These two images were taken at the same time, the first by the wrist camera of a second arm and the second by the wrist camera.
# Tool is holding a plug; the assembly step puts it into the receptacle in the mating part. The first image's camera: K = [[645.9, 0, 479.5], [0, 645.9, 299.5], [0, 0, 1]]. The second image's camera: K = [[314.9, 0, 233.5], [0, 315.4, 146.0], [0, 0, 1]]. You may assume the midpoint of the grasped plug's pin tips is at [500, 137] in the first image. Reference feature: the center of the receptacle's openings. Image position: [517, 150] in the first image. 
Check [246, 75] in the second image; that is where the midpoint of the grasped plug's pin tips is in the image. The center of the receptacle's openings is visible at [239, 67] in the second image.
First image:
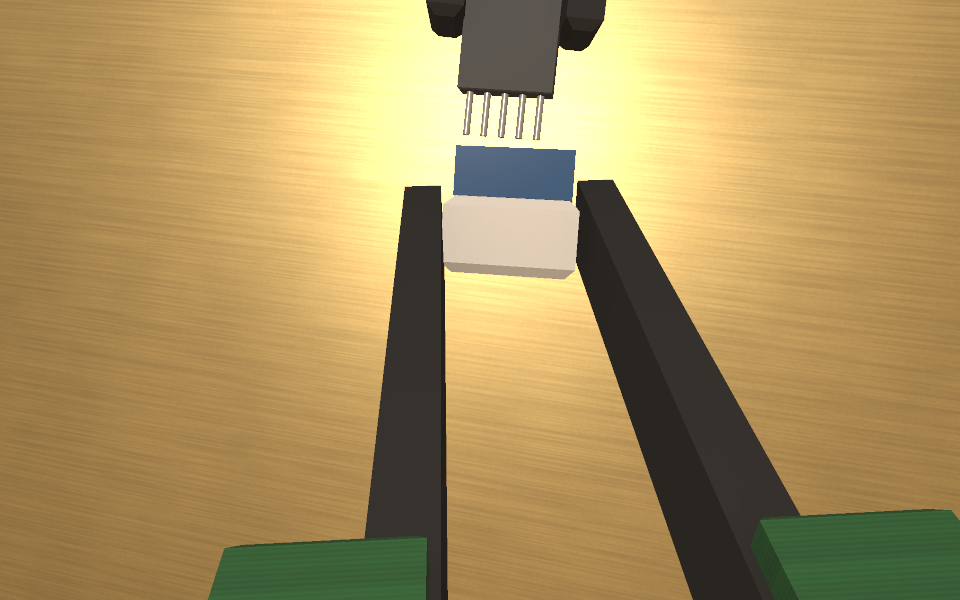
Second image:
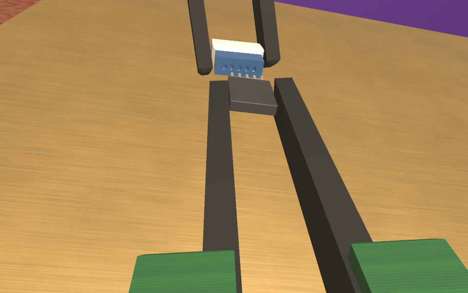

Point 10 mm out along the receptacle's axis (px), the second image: [241, 76]
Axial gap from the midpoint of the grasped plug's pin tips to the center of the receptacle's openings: 2.8 mm
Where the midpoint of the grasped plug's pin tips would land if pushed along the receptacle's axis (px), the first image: [500, 151]
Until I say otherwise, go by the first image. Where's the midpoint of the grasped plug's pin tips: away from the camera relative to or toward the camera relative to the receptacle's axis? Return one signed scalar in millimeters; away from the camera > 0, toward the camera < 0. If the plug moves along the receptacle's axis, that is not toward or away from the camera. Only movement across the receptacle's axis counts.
2.6
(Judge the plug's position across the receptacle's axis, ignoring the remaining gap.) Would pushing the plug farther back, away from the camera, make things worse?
Yes
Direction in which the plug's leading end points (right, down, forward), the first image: [-0.10, 0.99, 0.09]
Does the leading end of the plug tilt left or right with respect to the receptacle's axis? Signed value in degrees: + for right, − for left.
-2
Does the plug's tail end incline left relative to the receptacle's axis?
No
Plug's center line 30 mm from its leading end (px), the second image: [252, 105]
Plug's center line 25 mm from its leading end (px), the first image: [514, 6]
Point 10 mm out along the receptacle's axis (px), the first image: [520, 98]
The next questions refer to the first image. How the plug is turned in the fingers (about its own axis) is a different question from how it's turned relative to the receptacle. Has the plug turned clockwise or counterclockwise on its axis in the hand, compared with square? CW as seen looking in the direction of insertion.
Clockwise
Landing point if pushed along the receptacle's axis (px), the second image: [246, 73]
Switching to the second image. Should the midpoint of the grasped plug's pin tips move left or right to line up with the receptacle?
Left
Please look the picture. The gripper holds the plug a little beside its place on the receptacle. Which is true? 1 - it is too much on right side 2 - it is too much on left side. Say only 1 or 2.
1
